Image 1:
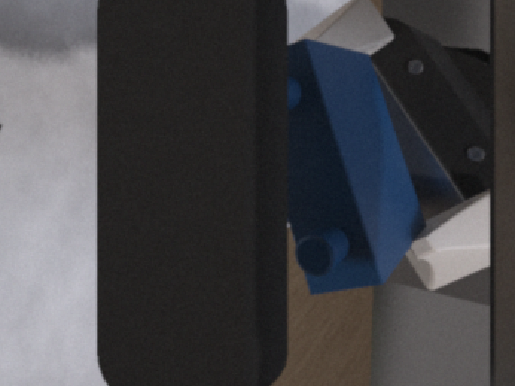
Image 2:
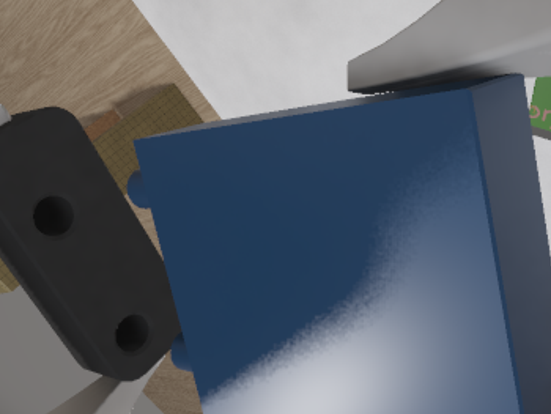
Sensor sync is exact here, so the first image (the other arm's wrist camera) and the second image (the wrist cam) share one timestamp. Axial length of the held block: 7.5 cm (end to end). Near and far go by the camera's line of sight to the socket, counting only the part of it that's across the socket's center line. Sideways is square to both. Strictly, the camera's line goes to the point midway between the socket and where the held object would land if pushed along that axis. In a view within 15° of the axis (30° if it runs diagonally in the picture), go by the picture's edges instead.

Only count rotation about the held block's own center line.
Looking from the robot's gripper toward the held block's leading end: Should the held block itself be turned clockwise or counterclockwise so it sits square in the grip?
clockwise
